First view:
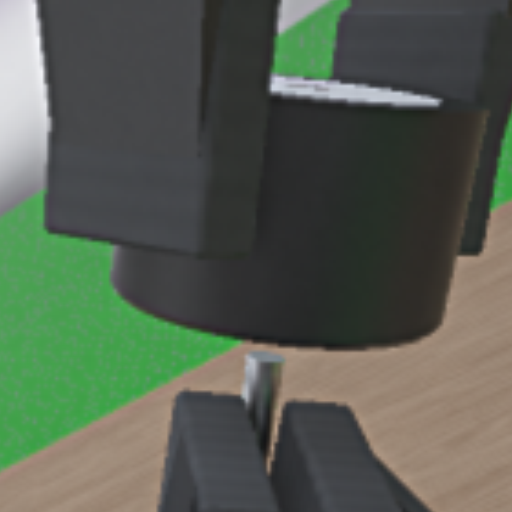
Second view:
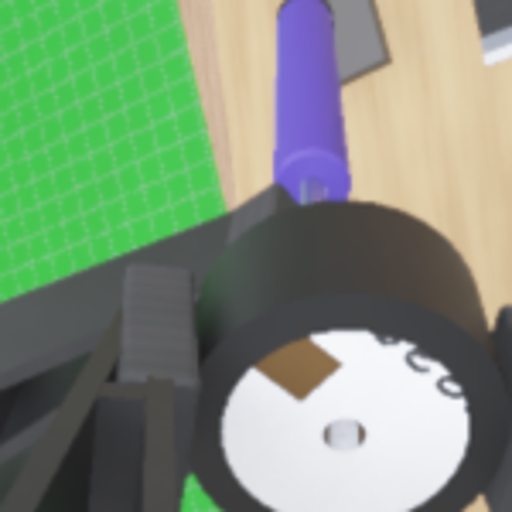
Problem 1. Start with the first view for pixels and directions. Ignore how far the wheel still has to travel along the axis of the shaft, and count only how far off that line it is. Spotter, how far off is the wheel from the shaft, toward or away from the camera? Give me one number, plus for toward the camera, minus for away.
-2.2 mm
